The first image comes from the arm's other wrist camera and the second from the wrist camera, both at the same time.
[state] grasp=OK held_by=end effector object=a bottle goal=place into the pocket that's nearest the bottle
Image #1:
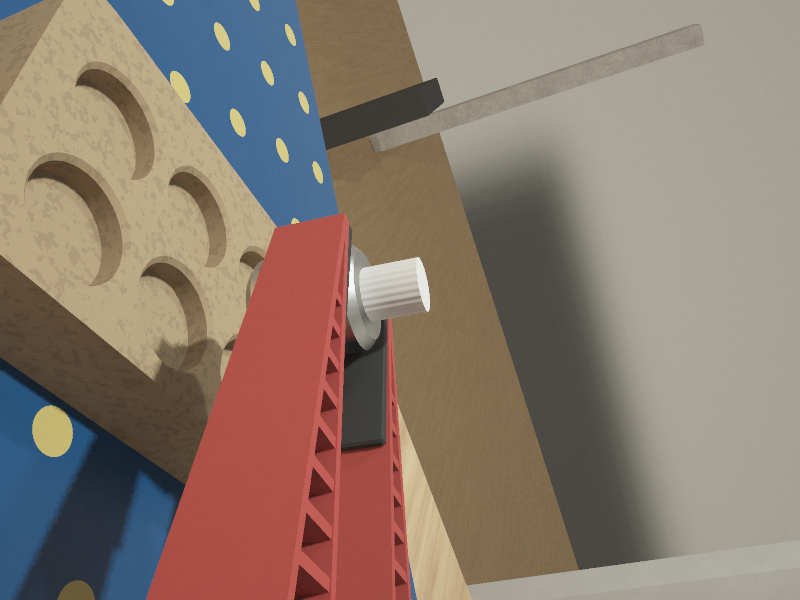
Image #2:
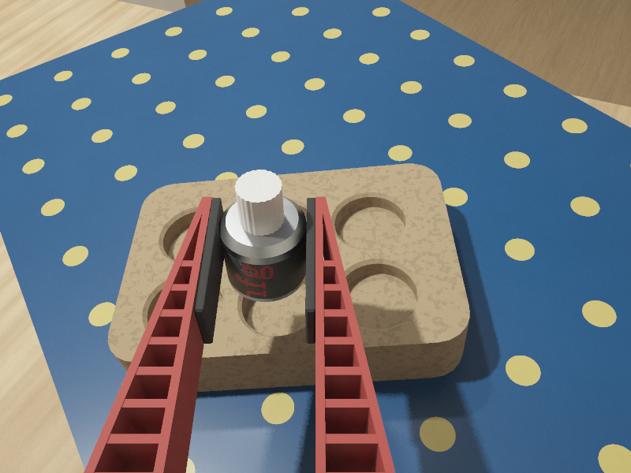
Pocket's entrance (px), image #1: (178, 315)
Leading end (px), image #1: (265, 314)
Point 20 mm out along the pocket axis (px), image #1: (253, 293)
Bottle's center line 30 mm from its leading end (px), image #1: (398, 289)
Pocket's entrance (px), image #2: (279, 299)
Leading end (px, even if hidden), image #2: (267, 272)
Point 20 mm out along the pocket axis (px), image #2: (269, 262)
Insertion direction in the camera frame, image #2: [0.10, 0.65, 0.75]
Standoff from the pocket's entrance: 24 mm
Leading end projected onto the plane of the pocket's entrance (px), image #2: (280, 316)
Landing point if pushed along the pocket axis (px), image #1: (174, 339)
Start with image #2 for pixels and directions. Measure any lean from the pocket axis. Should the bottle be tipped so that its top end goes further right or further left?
left
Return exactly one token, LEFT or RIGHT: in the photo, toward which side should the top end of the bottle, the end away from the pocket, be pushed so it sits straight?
LEFT
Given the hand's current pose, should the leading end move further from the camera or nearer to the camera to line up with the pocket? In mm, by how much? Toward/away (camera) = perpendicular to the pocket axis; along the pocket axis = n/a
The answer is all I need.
Further, 7 mm
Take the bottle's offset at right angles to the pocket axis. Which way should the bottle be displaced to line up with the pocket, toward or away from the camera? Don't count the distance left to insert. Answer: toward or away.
away
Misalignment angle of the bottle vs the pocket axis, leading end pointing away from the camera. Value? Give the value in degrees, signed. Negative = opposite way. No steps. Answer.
+1.7
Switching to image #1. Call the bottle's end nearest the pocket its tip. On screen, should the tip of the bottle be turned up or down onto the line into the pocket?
down
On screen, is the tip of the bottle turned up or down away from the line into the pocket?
up
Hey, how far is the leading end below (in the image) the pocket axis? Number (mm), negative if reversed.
+5
